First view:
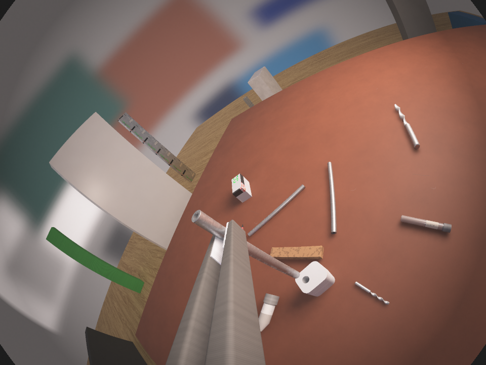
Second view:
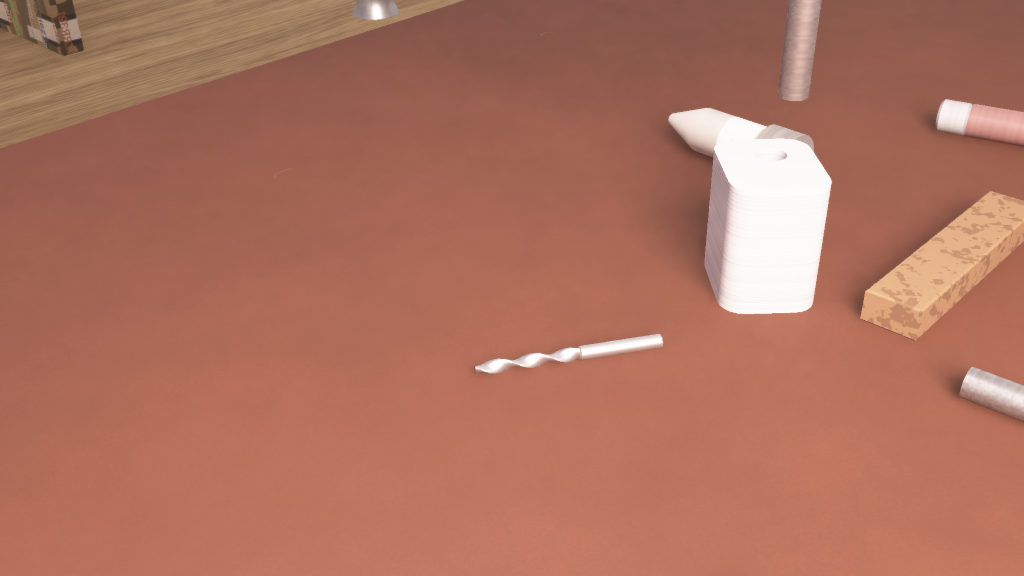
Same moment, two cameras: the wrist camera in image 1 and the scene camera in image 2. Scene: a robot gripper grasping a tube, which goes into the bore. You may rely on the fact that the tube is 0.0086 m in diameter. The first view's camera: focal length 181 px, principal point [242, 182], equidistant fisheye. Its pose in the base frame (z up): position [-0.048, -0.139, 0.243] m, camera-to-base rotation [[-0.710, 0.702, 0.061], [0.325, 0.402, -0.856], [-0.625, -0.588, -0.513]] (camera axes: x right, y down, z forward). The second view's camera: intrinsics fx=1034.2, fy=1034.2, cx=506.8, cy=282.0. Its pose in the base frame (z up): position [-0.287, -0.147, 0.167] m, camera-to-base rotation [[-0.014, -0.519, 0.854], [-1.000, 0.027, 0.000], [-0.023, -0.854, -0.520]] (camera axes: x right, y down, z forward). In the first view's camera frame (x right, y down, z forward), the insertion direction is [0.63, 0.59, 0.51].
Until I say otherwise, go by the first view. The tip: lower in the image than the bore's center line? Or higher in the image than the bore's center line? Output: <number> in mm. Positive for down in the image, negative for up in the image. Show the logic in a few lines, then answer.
Tip at [296, 274], bore at [305, 279]
Gap along the axis ≈ 17.3 mm
Pushed straight in, it lands at [302, 277]
Its miss has a component of 2.7 px up in the image
Scale that way ≈ 0.78 px/mm
Offset = 2.7 / 0.78 = 3.5 mm
Answer: -3.5

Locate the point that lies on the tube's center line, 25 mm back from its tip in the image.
[286, 269]

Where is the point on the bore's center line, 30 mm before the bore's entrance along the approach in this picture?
[295, 274]

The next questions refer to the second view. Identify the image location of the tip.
[792, 95]

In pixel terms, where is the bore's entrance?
[771, 154]

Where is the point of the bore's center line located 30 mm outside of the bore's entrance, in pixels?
[783, 55]

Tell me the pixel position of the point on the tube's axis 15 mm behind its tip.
[799, 44]

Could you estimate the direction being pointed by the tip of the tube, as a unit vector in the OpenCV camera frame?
[0.02, 0.85, 0.52]

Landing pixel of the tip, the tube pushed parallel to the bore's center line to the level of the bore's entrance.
[785, 151]

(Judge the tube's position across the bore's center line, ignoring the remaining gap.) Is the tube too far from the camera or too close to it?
Too far from the camera, by 3.2 mm.

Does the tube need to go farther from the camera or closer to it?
Closer to the camera, by 3.2 mm.
